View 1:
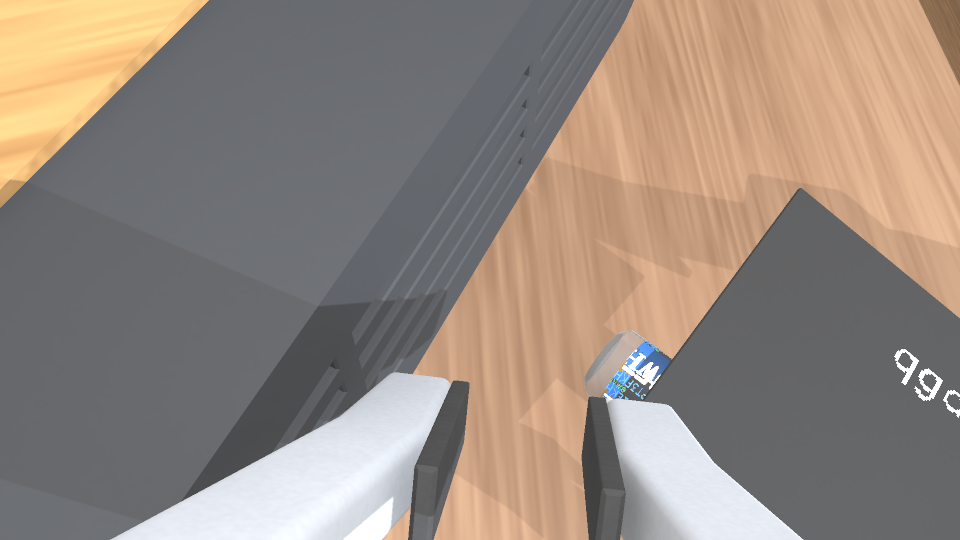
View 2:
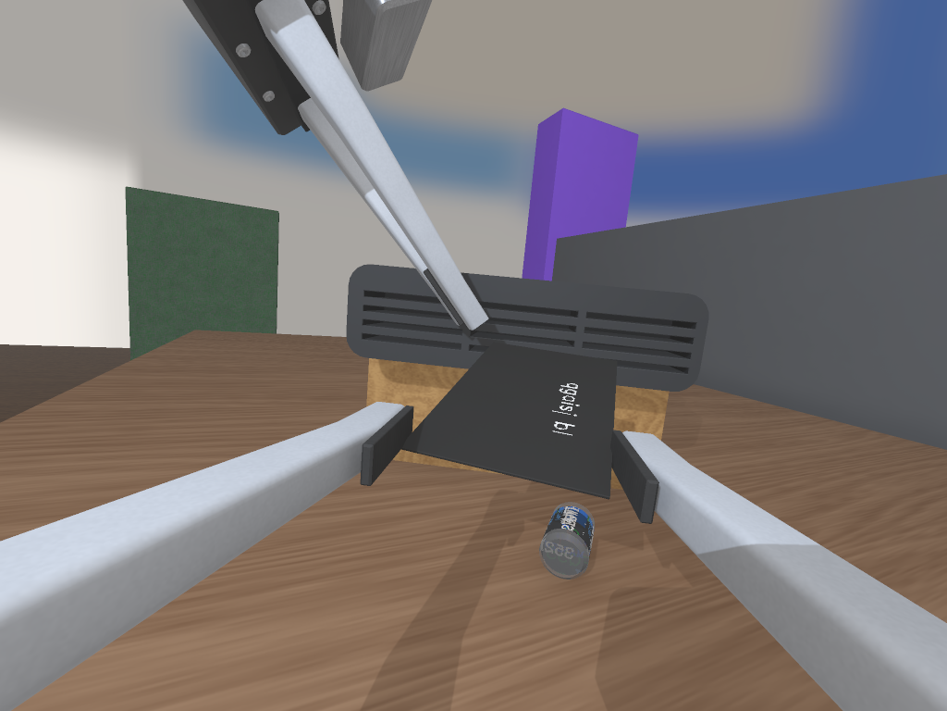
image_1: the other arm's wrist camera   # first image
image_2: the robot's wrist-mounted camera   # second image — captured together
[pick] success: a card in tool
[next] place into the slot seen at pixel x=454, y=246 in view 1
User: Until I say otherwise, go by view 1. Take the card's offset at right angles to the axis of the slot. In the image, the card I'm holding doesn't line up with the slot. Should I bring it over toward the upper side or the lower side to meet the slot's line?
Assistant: lower
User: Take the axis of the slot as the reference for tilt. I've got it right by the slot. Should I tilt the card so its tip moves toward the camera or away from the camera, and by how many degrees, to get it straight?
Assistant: Tip away from the camera, 7°
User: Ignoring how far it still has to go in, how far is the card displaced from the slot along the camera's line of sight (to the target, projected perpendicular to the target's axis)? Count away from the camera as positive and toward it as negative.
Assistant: +7.7 mm
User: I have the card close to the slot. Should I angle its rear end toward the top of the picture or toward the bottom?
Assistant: Top
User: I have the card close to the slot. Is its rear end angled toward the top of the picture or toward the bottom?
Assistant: Bottom
